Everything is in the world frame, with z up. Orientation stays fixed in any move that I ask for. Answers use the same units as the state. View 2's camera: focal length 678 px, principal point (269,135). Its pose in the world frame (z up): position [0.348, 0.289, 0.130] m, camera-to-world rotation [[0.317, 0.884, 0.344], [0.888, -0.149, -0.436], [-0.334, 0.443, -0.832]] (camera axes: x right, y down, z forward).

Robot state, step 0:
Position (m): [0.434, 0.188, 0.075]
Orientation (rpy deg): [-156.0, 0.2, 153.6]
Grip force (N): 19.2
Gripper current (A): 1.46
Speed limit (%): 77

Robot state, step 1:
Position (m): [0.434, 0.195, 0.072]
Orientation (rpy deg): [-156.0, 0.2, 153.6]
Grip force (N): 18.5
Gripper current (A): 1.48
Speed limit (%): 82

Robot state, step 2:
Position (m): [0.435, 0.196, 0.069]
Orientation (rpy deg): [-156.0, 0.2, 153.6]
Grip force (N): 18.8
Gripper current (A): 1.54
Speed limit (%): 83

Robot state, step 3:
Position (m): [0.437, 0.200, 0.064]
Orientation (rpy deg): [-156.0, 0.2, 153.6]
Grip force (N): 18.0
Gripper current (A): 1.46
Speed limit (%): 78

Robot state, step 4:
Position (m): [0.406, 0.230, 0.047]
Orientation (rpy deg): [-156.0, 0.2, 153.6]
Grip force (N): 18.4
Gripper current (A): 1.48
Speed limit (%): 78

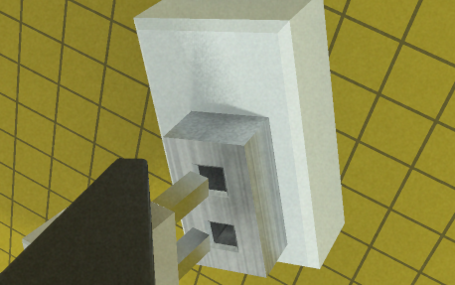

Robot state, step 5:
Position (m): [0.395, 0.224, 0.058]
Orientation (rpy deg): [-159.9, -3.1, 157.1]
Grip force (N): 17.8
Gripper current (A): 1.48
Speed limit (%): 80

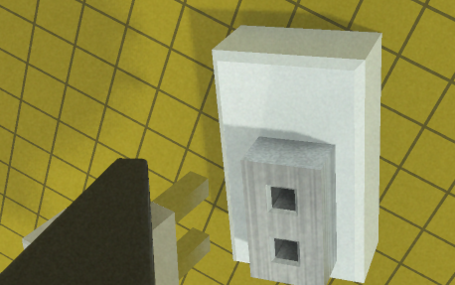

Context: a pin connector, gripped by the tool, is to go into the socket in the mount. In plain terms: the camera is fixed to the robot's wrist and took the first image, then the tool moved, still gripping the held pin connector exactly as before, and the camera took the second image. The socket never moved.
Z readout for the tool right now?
0.058
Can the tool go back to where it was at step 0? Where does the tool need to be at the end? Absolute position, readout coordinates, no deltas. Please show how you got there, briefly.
Now at [0.395, 0.224, 0.058]
Move by [0.039, -0.036, 0.017]
x: 0.395 + 0.039 = 0.434
y: 0.224 - 0.036 = 0.188
z: 0.058 + 0.017 = 0.075
=> [0.434, 0.188, 0.075]
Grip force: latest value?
17.8 N
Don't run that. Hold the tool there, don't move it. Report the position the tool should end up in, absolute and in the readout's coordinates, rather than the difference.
[0.395, 0.224, 0.058]
